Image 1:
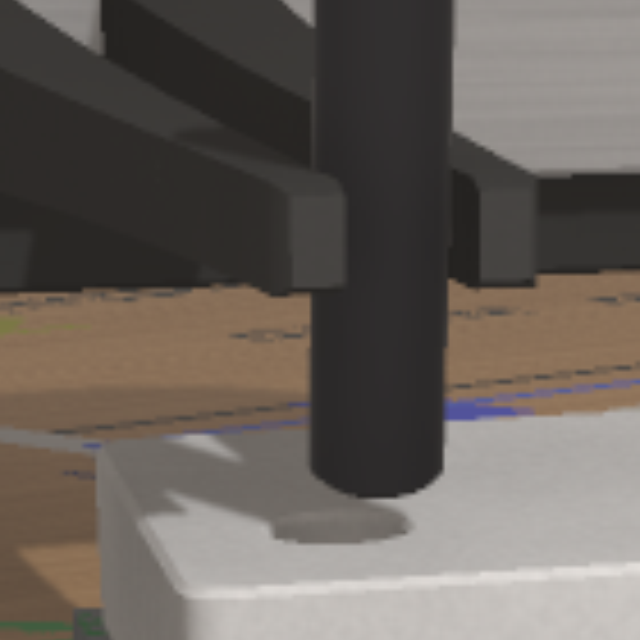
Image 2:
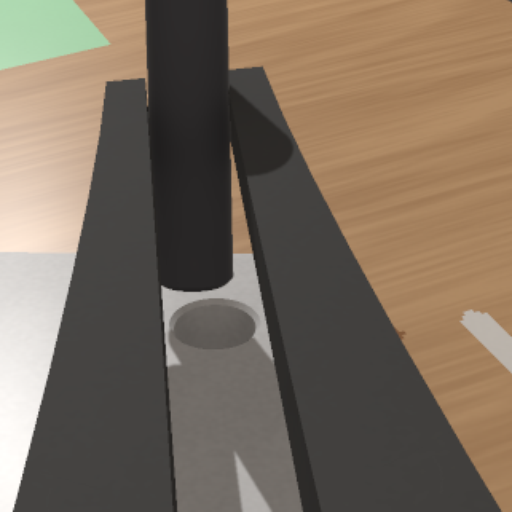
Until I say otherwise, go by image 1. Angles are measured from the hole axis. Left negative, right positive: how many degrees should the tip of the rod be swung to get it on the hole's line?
2°
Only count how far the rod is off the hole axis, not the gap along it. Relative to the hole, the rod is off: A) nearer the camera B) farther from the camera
A
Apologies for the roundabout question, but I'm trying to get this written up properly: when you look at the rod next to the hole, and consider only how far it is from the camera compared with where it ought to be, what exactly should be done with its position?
Move it farther from the camera
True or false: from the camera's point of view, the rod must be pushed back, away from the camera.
True
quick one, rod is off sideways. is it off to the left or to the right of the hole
to the right
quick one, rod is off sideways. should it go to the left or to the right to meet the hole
to the left
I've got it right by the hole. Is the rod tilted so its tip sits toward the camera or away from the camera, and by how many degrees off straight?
Tip away from the camera, 14°
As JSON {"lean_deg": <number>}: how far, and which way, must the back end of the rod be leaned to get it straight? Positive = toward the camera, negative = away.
{"lean_deg": -14}
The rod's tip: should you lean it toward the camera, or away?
toward
